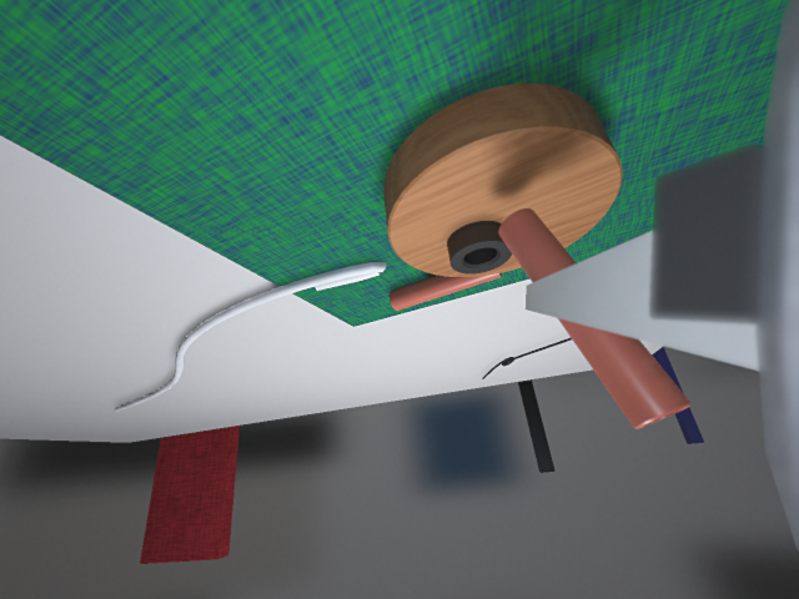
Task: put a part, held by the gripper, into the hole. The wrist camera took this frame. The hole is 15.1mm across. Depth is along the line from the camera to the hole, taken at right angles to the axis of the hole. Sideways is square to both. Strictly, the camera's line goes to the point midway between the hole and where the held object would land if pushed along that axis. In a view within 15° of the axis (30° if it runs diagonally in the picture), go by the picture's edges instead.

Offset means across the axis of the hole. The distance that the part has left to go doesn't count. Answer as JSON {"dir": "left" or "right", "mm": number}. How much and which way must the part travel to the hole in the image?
{"dir": "left", "mm": 17.1}
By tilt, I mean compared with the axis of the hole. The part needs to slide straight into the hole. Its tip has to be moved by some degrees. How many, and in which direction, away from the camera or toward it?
4.1 degrees, toward the camera.
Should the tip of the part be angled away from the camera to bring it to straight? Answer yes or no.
no
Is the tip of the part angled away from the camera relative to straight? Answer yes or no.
yes
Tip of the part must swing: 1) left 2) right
2
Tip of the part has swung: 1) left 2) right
1
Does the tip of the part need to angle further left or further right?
Further right
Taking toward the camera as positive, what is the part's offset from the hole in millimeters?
26.4 mm
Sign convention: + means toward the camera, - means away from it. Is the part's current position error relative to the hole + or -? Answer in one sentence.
The error is +.
